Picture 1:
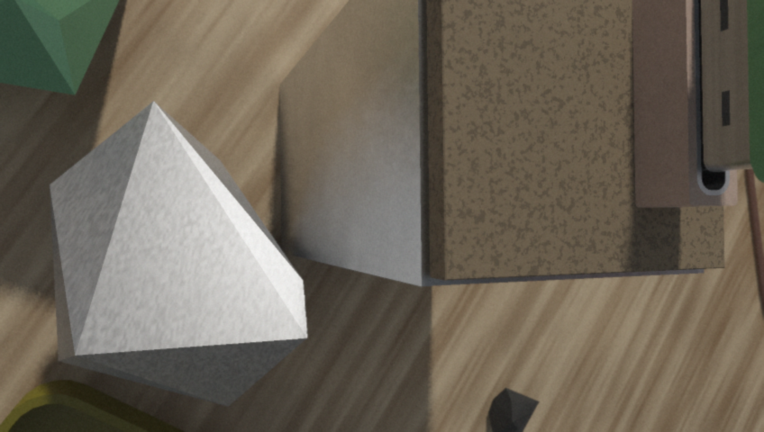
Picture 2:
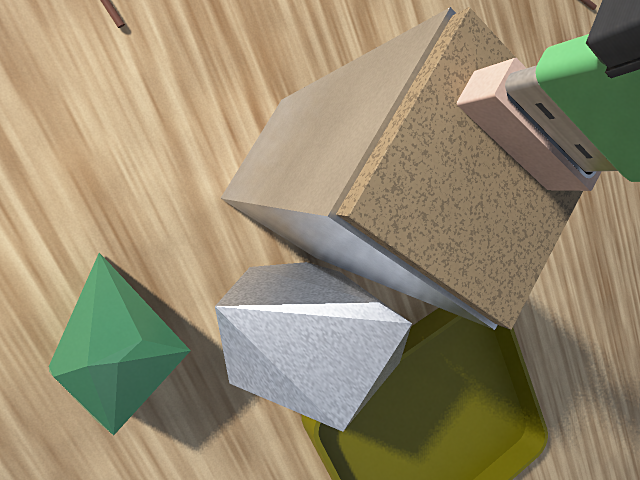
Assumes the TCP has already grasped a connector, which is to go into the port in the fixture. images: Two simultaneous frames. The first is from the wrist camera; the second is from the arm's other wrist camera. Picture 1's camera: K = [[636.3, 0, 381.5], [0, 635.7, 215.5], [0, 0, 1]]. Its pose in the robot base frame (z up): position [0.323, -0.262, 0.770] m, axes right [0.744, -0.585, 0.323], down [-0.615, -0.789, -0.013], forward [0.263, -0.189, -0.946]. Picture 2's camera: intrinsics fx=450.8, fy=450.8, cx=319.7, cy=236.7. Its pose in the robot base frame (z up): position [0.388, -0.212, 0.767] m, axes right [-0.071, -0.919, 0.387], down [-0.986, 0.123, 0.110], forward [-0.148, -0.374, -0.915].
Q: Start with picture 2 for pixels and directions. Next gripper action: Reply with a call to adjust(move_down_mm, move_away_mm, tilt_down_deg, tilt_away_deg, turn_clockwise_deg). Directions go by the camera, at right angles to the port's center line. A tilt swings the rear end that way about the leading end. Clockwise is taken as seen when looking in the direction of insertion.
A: adjust(0.8, 2.5, 0, 0, 0)
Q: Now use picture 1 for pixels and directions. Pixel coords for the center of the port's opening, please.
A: [711, 87]
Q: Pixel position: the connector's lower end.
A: [712, 68]
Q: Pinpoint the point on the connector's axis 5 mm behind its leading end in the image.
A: [743, 60]
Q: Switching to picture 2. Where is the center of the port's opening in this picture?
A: [555, 128]
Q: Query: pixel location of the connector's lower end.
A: [551, 125]
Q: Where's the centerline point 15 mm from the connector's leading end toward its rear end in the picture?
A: [629, 114]
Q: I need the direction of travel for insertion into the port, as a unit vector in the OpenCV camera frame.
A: [-0.39, -0.11, 0.92]
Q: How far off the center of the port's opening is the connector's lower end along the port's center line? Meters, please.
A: 0.001 m
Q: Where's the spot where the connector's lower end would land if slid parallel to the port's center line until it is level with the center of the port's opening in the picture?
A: [546, 125]
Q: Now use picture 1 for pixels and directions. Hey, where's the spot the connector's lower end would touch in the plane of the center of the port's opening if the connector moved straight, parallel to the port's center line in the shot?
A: [705, 70]
